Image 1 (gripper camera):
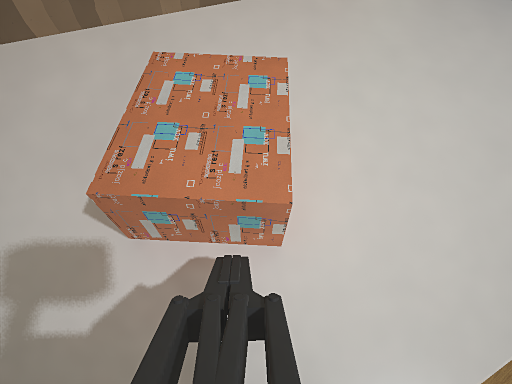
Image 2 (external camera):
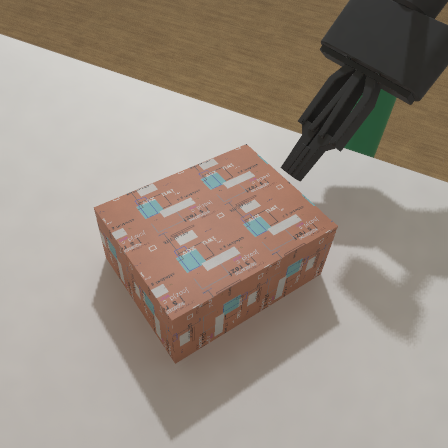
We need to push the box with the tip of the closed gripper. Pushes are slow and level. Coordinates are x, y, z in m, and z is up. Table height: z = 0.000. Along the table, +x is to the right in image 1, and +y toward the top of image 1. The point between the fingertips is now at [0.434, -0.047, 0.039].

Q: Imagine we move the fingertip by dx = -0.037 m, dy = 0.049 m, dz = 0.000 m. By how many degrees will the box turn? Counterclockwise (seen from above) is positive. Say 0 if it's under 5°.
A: -9

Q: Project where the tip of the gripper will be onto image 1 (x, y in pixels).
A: [184, 201]

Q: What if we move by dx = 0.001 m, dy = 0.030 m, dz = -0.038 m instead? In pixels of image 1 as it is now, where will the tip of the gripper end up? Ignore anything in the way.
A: [238, 246]
